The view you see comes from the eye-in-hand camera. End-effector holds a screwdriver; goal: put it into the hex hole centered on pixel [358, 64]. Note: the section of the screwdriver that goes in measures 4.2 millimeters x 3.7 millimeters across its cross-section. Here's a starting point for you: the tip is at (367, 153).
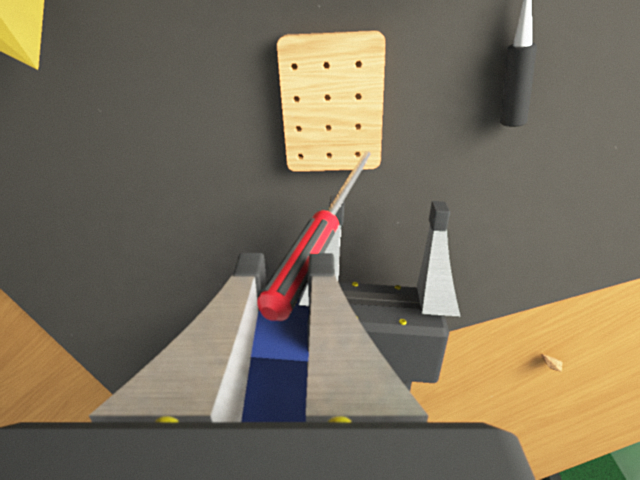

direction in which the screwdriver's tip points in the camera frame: [0.33, -0.56, 0.76]
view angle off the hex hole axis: 10°
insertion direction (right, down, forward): [0.00, -0.54, 0.84]
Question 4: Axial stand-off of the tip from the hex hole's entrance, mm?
Unclear from nearly end-on: roughly 21 to 50 mm. A side view would settle it.
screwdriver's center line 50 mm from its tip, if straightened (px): (376, 189)
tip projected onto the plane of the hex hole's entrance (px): (362, 134)
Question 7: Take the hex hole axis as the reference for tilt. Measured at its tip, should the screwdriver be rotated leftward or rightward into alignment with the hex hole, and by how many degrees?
Leftward, 19°
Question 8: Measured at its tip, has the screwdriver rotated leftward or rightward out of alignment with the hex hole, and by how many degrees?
Rightward, 19°
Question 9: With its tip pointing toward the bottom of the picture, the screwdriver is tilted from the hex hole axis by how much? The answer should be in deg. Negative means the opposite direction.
-4
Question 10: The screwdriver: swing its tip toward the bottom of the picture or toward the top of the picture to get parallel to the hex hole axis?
down
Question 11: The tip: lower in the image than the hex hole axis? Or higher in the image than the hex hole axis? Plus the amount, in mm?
lower, 44.1 mm
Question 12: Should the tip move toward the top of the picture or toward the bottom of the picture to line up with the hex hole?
up
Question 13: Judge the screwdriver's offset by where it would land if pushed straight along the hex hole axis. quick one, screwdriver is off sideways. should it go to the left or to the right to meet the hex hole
to the left
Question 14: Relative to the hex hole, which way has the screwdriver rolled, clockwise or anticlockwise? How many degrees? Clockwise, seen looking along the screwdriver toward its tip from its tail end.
Unclear from this view: somewhere between 23° clockwise and 11° anticlockwise. I'd look again from closer, or from another side.
